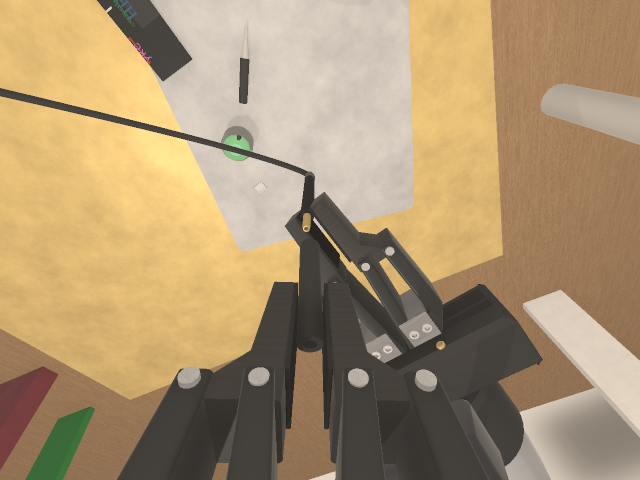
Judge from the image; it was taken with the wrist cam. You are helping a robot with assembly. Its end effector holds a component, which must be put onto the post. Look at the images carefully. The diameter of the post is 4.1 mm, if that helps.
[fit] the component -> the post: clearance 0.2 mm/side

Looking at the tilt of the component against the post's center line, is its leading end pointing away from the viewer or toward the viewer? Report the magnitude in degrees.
11 degrees toward
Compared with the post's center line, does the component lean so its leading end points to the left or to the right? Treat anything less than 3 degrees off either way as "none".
none
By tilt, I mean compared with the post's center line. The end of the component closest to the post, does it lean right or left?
It leans left.
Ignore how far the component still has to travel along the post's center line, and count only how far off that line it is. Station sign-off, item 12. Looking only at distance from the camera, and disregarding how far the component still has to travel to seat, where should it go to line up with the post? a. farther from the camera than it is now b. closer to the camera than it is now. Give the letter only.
b
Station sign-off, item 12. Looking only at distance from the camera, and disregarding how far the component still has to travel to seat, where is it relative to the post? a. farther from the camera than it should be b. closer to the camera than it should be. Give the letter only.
a
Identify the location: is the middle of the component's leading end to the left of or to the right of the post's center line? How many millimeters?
2 mm right
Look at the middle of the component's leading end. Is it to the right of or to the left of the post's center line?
right
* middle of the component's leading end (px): (309, 245)
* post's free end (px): (306, 228)
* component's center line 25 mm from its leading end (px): (309, 284)
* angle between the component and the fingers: 13 degrees
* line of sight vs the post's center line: 24 degrees
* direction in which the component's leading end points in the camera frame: [-0.03, -0.61, 0.79]
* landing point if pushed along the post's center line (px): (309, 238)
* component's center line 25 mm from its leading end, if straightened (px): (308, 274)
